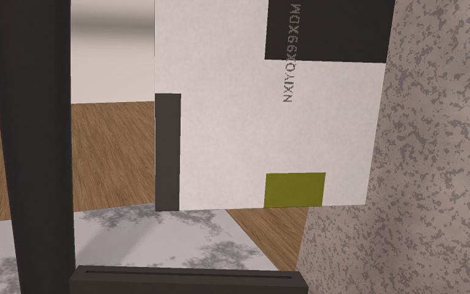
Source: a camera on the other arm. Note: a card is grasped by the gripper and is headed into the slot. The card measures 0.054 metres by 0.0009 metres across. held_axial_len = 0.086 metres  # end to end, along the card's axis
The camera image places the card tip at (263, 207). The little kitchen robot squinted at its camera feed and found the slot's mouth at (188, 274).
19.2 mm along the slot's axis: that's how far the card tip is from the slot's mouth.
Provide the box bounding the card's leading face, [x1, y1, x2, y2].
[160, 204, 360, 211]
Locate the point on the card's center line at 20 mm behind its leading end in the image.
(270, 126)
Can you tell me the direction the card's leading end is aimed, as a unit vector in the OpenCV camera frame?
[-0.02, 0.97, 0.25]
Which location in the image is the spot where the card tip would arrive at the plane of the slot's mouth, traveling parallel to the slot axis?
(258, 278)
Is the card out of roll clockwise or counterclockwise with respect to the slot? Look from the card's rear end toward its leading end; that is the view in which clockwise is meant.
counterclockwise
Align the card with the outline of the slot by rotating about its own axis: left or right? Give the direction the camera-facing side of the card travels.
left
